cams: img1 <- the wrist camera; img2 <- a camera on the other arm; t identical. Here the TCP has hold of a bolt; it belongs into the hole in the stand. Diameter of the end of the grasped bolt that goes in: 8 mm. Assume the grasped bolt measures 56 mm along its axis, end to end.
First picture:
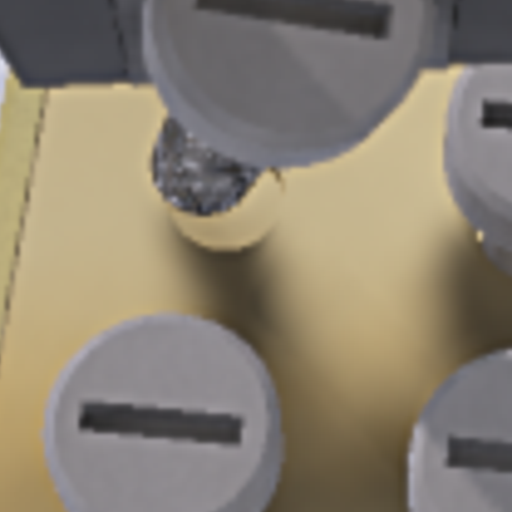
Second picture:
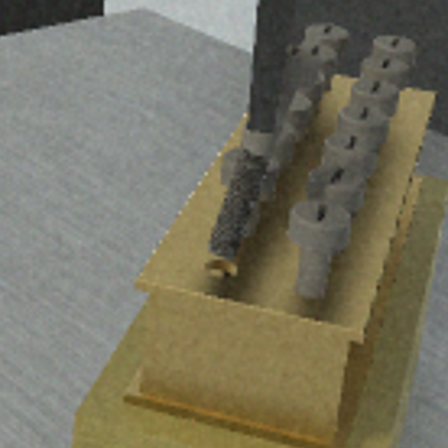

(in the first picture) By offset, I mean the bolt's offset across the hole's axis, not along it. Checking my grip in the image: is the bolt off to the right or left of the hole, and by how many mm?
Left, 1.4 mm
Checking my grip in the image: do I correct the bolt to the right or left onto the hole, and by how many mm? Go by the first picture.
Right, 1.4 mm
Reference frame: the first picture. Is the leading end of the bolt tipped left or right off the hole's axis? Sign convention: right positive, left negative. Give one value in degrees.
-6
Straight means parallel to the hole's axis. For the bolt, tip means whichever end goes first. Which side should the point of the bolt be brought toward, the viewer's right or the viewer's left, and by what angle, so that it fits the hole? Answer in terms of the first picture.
The viewer's right, 6°
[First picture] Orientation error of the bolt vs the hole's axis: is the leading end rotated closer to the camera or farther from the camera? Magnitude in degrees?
13 degrees farther
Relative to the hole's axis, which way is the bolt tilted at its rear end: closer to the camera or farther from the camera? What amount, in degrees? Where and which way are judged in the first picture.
13 degrees closer
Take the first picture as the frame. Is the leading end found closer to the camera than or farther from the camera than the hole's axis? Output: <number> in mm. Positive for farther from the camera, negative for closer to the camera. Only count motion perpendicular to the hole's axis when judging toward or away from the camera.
0.6
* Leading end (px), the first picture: (203, 164)
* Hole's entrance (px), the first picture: (226, 194)
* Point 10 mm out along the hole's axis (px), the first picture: (220, 147)
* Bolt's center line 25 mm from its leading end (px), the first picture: (237, 107)
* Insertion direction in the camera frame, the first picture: [-0.08, 0.41, 0.91]
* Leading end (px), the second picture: (220, 252)
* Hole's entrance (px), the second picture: (220, 268)
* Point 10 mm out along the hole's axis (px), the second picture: (224, 234)
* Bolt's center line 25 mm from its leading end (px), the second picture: (252, 164)
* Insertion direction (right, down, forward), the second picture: [-0.08, 0.93, 0.36]
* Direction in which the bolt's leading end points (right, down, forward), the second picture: [-0.30, 0.92, 0.25]
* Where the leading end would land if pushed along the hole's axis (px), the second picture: (218, 270)
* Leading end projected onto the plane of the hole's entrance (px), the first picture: (206, 189)
